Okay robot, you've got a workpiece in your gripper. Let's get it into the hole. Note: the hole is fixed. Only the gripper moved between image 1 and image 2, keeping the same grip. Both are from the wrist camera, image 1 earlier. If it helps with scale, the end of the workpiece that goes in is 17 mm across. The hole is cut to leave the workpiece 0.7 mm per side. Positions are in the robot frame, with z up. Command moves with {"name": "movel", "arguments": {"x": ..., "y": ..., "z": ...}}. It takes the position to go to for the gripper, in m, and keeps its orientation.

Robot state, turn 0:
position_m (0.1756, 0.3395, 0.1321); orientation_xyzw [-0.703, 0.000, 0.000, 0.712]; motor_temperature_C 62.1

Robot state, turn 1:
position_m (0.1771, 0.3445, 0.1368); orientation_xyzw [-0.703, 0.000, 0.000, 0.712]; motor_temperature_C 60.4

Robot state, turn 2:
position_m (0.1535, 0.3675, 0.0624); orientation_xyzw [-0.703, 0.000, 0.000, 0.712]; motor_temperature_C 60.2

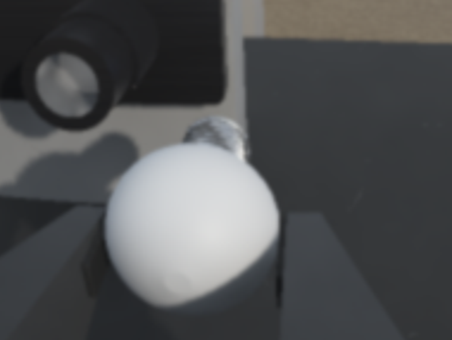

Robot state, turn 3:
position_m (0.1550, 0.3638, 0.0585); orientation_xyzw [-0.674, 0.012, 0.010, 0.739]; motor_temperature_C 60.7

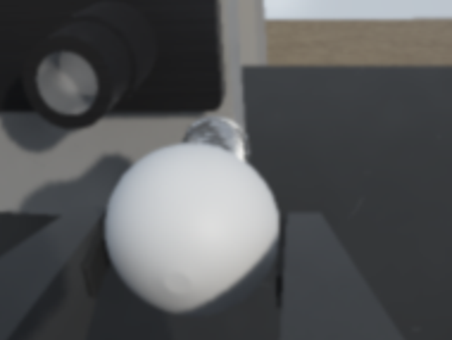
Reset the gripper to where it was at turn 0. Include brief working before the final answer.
Now at (0.1550, 0.3638, 0.0585)
Move by (0.0206, -0.0243, 0.0736)
x: 0.1550 + 0.0206 = 0.1756
y: 0.3638 - 0.0243 = 0.3395
z: 0.0585 + 0.0736 = 0.1321
Answer: {"name": "movel", "arguments": {"x": 0.1756, "y": 0.3395, "z": 0.1321}}
